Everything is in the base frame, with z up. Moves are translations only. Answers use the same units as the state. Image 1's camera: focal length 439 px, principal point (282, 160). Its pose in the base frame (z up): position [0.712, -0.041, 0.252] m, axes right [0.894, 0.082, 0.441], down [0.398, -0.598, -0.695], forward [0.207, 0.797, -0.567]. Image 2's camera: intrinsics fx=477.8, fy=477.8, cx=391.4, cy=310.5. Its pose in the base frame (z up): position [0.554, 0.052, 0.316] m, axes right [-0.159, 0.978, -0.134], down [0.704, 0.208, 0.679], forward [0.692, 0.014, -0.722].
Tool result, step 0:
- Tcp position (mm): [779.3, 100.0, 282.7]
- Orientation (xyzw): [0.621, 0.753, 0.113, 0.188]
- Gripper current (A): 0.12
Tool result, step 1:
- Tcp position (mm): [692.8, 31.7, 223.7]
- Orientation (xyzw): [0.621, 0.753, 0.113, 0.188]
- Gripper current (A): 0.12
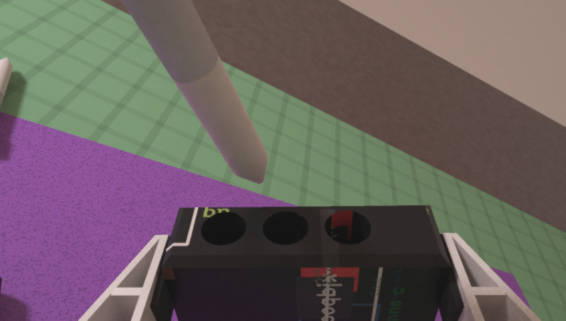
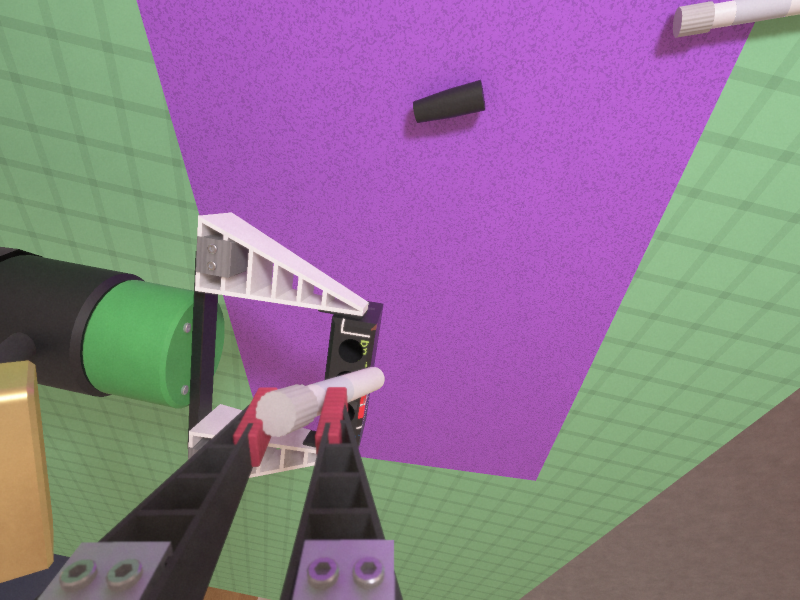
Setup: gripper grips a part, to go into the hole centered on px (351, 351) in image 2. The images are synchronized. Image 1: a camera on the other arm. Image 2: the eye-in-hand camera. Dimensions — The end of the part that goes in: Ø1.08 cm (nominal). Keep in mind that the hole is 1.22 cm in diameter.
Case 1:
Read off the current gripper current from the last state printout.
0.12 A
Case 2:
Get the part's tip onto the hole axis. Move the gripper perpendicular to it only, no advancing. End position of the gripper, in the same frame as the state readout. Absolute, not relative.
[686.0, 15.4, 219.6]
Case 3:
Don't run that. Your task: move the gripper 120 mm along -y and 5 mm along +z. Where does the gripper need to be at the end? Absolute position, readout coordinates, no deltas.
[692.8, -88.3, 228.7]
